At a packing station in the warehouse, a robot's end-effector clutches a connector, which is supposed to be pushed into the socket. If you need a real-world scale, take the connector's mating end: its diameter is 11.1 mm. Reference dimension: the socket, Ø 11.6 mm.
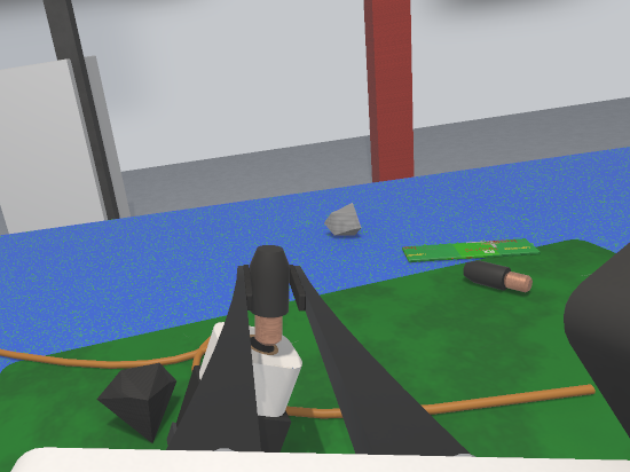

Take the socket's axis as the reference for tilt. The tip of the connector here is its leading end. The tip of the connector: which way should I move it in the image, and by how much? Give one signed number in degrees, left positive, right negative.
16°
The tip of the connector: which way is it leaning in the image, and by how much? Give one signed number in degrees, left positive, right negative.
-16°
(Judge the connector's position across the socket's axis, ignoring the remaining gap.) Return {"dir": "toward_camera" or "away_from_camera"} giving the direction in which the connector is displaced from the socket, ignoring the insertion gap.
{"dir": "toward_camera"}
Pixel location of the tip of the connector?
(268, 341)
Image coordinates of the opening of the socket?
(261, 344)
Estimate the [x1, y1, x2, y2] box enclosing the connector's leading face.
[258, 336, 277, 345]
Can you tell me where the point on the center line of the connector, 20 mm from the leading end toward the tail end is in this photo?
(269, 295)
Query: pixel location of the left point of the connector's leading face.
(258, 339)
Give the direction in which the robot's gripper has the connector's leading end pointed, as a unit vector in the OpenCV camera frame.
[0.01, 0.98, 0.20]
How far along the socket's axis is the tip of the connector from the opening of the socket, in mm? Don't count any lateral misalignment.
4.6 mm
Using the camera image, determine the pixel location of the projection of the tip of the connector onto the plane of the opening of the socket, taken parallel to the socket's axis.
(264, 350)
